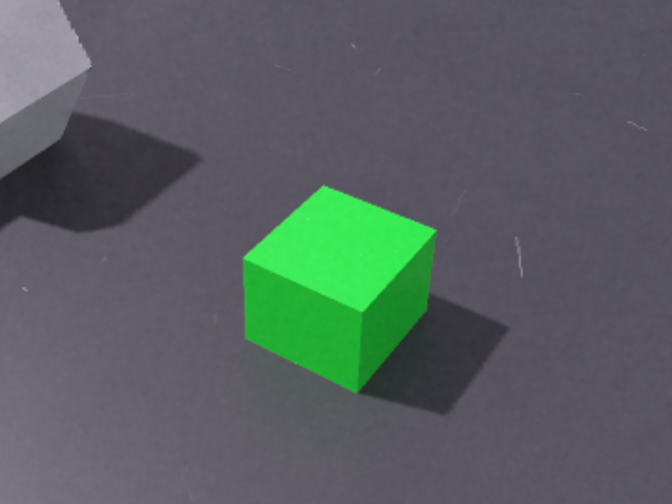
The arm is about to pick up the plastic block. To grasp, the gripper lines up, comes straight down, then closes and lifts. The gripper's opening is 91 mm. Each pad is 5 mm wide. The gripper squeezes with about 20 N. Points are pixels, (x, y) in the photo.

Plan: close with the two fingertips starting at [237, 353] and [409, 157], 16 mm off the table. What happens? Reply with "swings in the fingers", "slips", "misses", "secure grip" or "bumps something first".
secure grip
